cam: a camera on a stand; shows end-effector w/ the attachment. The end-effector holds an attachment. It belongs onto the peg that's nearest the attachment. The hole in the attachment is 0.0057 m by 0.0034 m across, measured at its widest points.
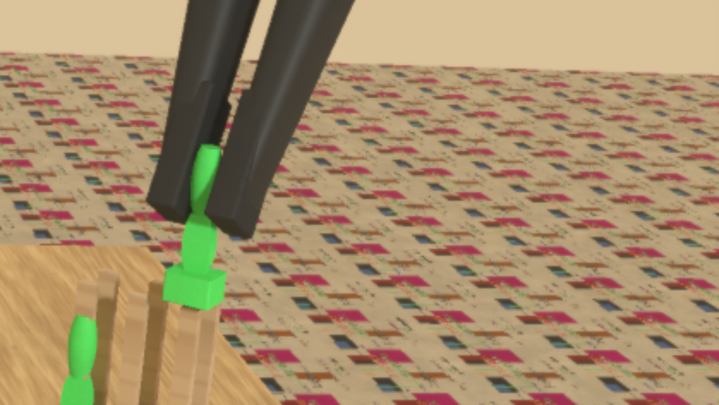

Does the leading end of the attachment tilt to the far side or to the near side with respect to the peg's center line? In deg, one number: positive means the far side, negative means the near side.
0

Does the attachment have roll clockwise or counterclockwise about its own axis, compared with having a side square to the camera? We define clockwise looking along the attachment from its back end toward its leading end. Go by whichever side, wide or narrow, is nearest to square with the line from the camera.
Clockwise

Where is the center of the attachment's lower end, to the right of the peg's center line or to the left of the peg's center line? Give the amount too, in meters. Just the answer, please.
0.0000 m

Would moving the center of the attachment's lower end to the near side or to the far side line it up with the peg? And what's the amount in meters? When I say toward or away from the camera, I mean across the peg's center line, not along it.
0.0000 m

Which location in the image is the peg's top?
(191, 306)

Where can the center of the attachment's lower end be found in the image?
(192, 300)

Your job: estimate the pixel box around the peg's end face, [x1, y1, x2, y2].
[180, 303, 203, 310]

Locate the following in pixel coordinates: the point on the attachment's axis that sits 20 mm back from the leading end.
(201, 229)

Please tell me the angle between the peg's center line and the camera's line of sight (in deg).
72

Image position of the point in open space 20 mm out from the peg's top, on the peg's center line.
(200, 235)

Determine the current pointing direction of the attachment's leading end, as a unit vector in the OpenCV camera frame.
[-0.07, 0.93, 0.37]

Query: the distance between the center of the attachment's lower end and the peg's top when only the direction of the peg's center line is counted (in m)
0.0017

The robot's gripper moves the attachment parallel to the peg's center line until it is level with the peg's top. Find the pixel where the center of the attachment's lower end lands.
(191, 306)

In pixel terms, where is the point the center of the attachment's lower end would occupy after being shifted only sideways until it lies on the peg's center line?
(192, 300)

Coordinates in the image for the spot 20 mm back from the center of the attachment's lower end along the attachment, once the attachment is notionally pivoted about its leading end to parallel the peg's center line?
(201, 229)

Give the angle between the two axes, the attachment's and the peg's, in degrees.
0
